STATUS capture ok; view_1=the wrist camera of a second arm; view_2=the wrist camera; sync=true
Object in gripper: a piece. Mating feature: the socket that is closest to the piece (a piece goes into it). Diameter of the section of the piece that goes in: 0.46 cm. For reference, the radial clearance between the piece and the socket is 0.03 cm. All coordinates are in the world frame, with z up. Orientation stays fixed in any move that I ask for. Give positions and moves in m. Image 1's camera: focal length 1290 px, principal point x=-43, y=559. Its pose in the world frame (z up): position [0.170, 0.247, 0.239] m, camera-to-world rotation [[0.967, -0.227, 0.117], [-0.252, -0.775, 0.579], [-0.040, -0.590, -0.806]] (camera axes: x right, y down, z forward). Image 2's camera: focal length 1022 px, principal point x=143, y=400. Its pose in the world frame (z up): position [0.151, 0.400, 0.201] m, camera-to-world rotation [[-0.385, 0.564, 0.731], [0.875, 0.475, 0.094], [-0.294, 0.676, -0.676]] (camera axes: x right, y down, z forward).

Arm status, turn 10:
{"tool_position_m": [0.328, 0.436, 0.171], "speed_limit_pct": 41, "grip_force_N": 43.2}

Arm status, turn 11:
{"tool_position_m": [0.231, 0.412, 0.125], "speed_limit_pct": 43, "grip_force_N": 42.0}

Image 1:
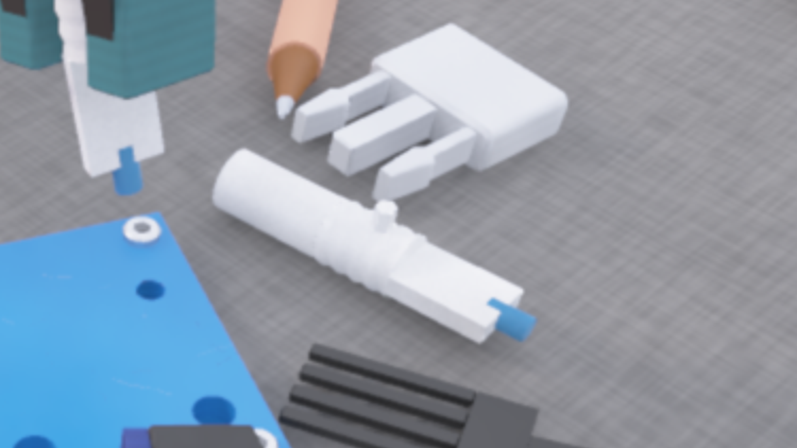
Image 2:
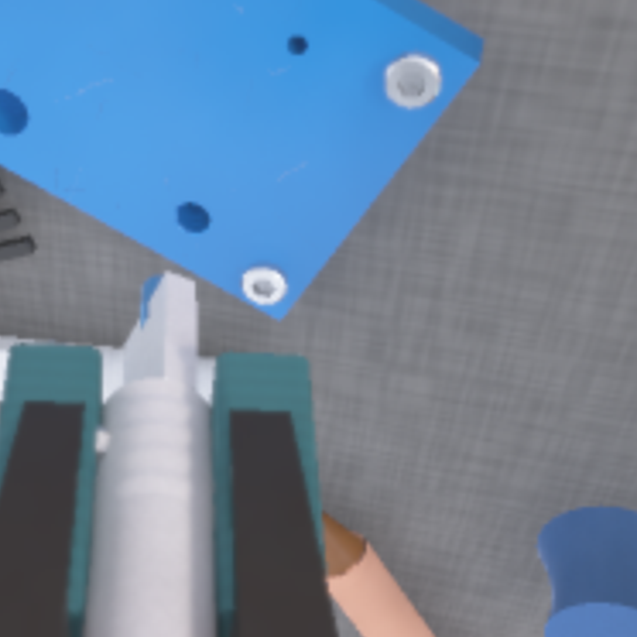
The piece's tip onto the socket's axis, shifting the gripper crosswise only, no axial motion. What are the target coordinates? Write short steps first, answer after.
Now at [0.231, 0.412, 0.125]
Move by [0.006, 0.000, 0.000]
x: 0.231 + 0.006 = 0.237
y: 0.412 + 0.000 = 0.412
z: 0.125 + 0.000 = 0.125
Answer: [0.237, 0.412, 0.125]
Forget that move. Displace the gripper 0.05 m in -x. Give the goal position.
[0.181, 0.412, 0.125]
